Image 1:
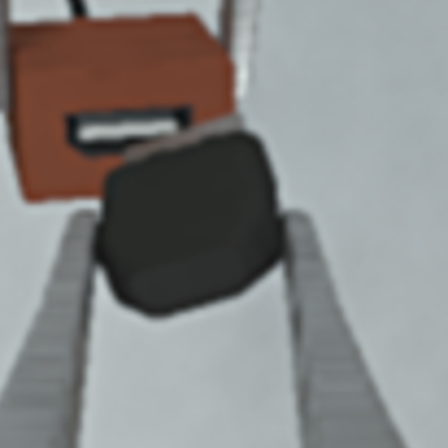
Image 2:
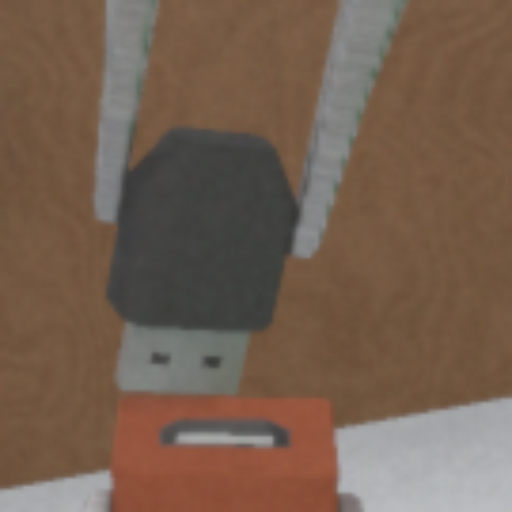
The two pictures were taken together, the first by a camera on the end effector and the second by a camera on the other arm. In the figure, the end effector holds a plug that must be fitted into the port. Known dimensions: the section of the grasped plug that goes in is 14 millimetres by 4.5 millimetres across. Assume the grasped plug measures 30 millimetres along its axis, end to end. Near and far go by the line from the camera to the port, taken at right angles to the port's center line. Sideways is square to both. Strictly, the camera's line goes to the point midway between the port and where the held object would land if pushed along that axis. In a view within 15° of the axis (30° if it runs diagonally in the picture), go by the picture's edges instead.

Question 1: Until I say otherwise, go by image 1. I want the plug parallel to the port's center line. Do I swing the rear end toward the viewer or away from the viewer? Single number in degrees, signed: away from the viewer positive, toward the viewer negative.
-3
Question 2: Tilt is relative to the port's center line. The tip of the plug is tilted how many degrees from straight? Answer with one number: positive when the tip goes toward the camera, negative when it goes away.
+3°
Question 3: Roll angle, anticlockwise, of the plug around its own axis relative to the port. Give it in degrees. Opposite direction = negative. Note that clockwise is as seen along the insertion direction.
19
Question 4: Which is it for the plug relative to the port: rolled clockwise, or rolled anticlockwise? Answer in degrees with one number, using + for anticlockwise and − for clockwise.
19
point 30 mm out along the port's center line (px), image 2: [228, 198]
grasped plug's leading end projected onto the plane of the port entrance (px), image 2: [173, 431]
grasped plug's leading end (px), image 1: [190, 145]
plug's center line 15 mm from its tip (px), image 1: [190, 210]
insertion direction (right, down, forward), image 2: [0.00, 0.88, 0.47]
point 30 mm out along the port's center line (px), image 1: [173, 223]
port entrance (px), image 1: [129, 132]
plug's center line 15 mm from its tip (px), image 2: [197, 264]
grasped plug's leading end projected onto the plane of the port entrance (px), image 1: [180, 128]
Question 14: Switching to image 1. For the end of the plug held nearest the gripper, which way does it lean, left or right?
left
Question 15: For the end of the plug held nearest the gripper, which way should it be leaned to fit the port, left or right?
right
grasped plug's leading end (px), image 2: [173, 385]
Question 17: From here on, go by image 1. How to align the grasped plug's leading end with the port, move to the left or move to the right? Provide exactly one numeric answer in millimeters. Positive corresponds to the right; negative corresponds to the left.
-5.5
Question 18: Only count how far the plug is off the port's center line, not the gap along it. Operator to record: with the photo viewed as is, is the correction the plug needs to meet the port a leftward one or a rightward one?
Leftward
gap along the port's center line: 6.3 mm
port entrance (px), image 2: [225, 432]
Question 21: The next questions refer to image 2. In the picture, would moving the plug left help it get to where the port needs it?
No
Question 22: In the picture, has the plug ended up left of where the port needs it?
Yes
